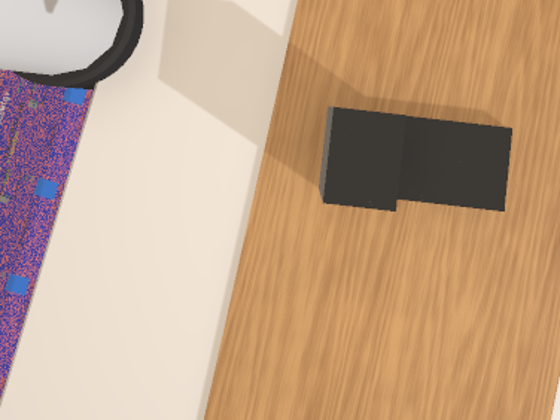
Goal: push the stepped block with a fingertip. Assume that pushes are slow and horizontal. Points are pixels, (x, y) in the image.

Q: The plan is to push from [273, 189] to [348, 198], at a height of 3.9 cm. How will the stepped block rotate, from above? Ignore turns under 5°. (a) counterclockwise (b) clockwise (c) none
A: a
